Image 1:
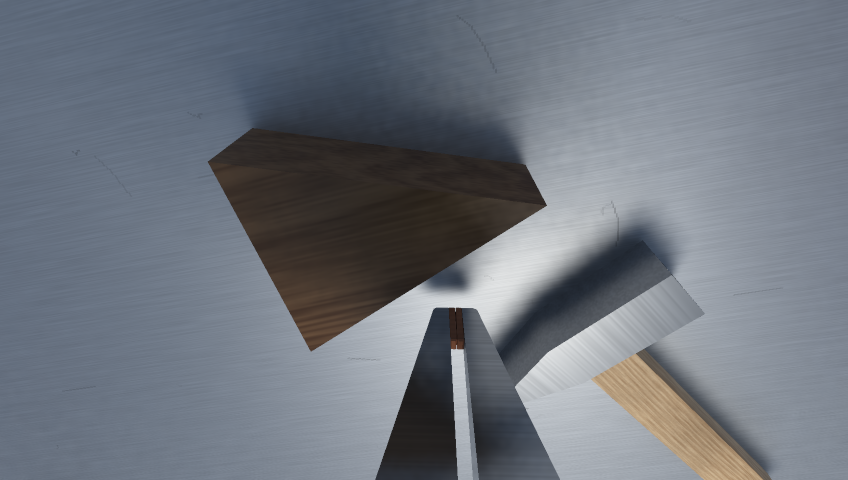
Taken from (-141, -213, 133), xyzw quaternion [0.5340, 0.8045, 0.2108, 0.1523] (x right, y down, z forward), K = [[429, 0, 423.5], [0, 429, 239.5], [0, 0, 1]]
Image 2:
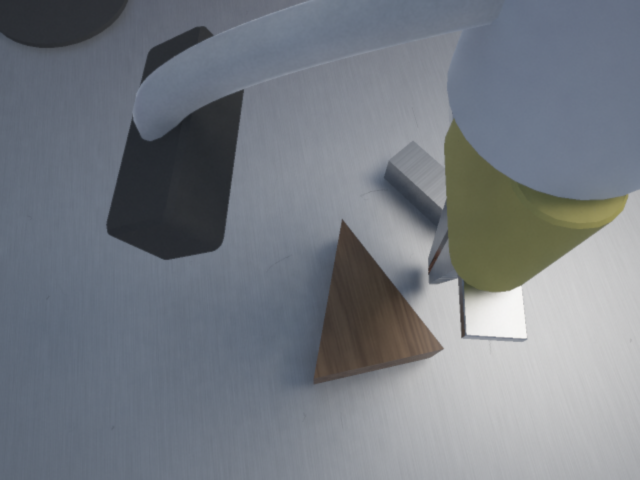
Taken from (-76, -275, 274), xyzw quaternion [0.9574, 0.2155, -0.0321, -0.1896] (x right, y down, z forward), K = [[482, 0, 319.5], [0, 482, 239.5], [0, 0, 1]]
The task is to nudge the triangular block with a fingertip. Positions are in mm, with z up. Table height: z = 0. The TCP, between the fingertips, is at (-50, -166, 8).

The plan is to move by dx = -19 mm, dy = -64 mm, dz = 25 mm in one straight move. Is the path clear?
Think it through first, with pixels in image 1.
Path of the gripper's tip: (454, 311) to (273, 248)
Height above the table: 8 mm to 34 mm
After 24 mm, a finger hits the triangular block at (370, 314).
Answer: No
